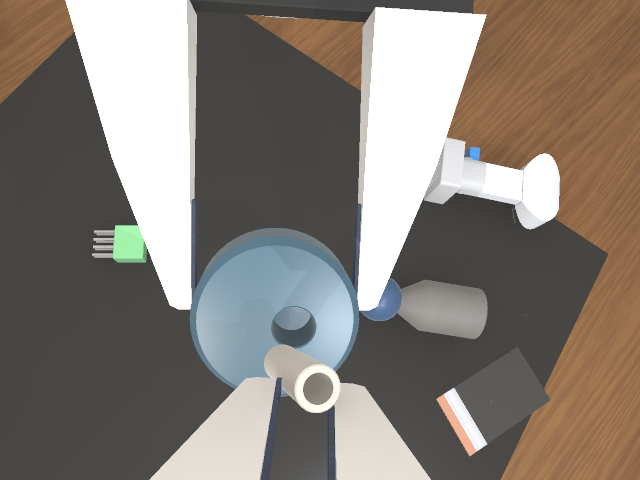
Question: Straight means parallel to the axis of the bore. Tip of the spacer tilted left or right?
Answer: Left
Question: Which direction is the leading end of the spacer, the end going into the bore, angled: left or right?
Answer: left
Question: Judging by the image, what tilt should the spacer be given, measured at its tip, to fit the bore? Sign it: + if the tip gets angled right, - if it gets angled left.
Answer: 12.1°
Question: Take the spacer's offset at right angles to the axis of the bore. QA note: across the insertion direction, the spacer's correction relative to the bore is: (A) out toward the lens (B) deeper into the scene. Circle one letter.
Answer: A
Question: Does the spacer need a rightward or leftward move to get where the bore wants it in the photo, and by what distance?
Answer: Rightward, 3.9 mm
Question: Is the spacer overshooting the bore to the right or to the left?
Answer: left
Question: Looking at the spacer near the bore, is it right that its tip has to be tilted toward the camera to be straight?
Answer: Yes
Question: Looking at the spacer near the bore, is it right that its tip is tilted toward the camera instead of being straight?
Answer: No
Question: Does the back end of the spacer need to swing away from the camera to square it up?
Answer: Yes
